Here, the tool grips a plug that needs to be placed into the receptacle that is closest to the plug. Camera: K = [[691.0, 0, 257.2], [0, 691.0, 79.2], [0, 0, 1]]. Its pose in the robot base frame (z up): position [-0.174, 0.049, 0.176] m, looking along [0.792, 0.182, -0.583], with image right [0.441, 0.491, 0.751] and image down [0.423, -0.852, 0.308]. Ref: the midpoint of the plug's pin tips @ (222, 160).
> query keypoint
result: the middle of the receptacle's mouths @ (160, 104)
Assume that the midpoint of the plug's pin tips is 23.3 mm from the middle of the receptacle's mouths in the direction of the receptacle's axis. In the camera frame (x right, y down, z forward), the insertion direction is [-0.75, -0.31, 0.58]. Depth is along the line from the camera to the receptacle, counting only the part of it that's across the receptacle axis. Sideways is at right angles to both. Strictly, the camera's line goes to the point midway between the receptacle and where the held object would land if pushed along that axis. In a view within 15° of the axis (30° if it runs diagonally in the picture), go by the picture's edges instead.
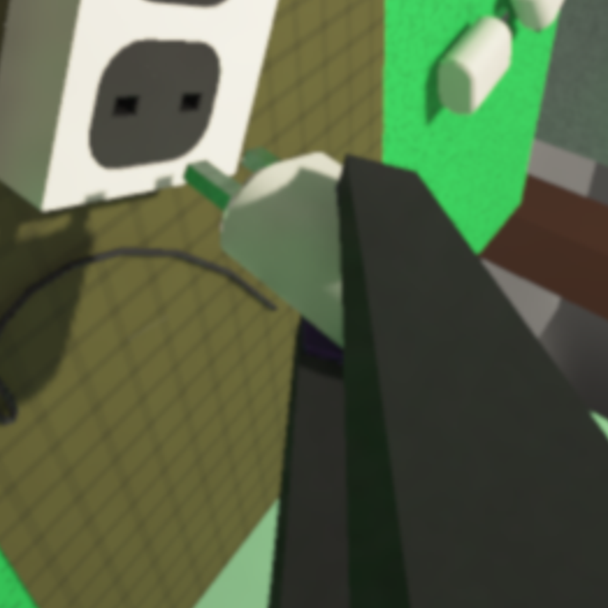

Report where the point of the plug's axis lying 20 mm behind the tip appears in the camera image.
(289, 209)

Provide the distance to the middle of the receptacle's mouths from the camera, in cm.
17.3 cm

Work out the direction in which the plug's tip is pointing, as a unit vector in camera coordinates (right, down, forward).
[-0.74, -0.47, 0.48]

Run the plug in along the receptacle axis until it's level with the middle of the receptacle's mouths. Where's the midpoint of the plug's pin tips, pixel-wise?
(155, 125)

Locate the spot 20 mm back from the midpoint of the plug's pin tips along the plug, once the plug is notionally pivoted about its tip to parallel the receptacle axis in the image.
(290, 195)

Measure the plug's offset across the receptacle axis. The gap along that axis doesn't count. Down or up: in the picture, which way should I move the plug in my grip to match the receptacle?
up

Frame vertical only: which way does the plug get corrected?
Toward the top

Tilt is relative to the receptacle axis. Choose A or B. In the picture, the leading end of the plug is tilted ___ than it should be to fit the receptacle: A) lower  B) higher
B

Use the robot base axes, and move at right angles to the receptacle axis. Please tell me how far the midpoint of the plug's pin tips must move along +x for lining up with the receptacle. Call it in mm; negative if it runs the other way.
-2.6

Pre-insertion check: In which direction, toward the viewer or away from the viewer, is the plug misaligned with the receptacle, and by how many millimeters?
Away from the viewer, 2.1 mm

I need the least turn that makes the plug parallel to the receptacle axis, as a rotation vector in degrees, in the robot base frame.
[-7, -9, 0]

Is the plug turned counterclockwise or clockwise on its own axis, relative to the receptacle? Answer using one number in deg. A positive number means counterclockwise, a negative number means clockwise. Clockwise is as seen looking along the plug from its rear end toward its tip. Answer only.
0

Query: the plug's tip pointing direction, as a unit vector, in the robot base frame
[-0.15, 0.12, -0.98]

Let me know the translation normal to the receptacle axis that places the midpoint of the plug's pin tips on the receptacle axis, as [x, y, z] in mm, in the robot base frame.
[-2.6, 5.0, 0.0]

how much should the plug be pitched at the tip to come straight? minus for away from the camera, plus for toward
-8°

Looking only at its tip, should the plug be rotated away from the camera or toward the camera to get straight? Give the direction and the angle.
Away from the camera, 8°
